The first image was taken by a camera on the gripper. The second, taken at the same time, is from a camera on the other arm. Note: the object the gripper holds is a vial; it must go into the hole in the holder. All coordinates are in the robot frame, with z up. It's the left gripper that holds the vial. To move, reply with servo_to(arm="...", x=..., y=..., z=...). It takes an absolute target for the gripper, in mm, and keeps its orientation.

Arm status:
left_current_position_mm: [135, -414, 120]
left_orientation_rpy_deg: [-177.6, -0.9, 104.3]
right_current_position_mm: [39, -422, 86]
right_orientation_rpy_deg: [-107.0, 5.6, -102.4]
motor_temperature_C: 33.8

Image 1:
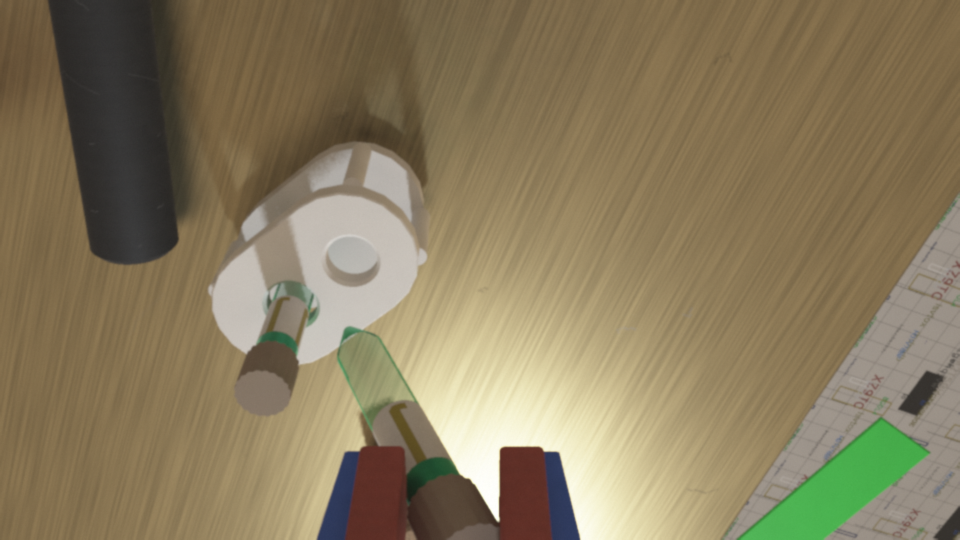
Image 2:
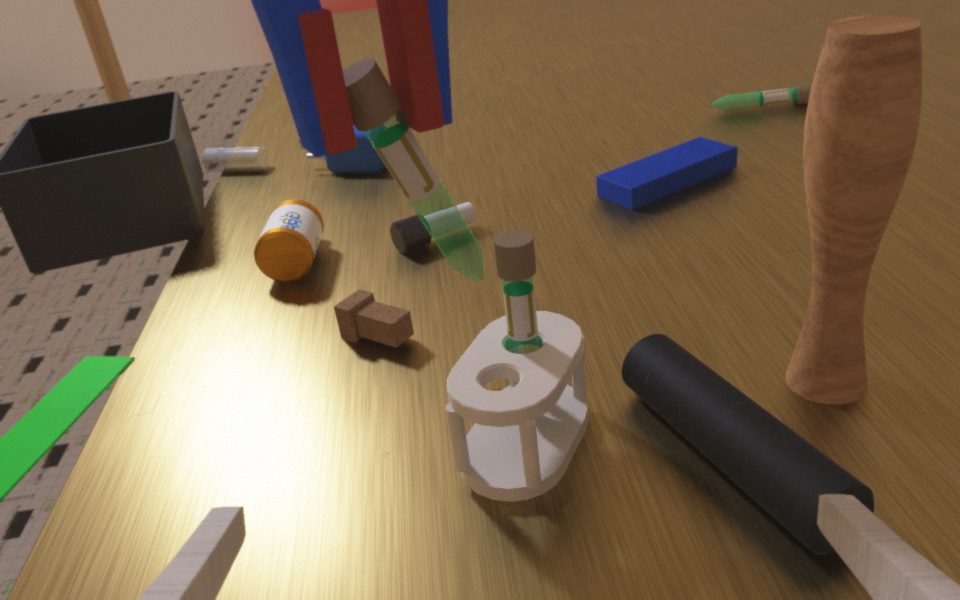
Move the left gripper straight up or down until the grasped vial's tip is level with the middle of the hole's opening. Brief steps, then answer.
Now at [135, -414, 120]
Move by [0, 0, -37]
x: 135 + 0 = 135
y: -414 + 0 = -414
z: 120 - 37 = 83
=> servo_to(arm="left", x=135, y=-414, z=83)
